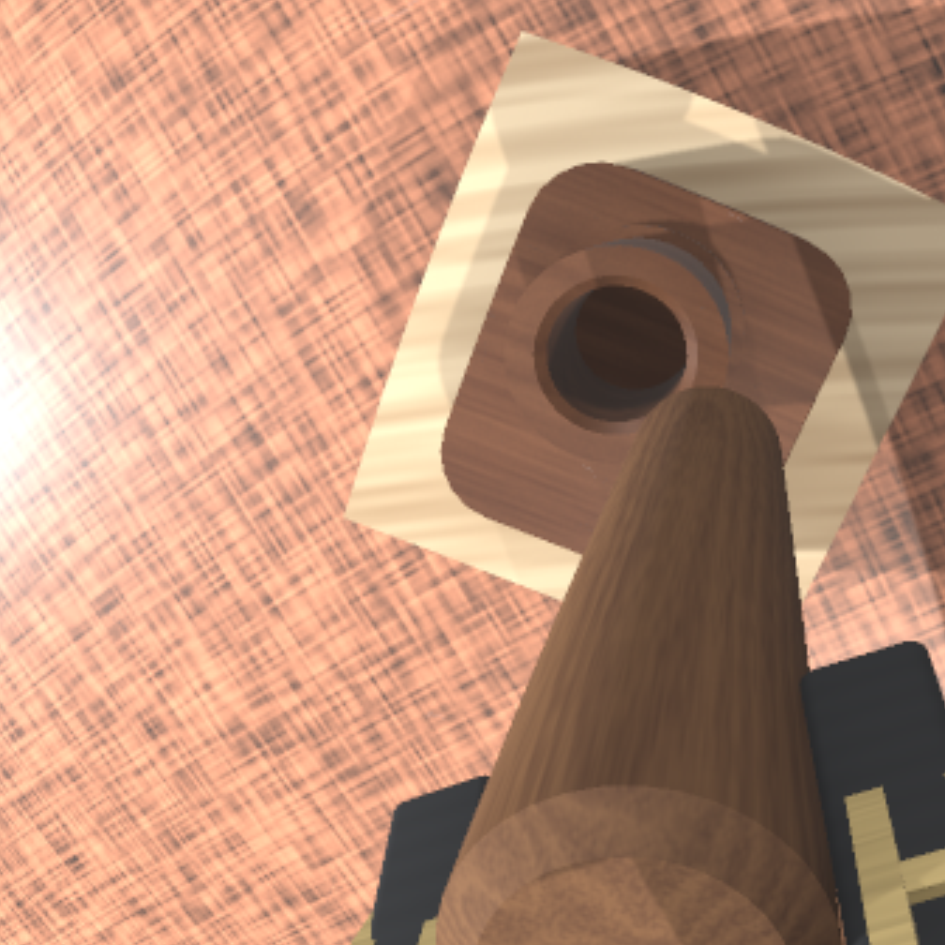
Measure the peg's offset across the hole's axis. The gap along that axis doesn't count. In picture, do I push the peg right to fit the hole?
No
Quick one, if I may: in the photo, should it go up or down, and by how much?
Up, 10.6 mm
